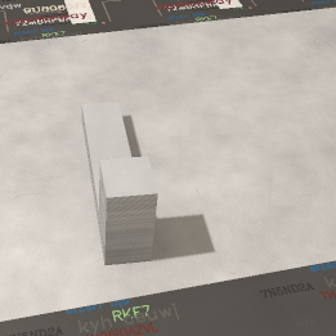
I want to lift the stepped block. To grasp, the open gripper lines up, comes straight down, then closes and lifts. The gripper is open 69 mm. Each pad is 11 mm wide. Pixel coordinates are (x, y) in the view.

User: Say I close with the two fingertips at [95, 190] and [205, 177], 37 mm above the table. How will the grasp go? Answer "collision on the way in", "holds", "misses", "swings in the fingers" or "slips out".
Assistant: holds
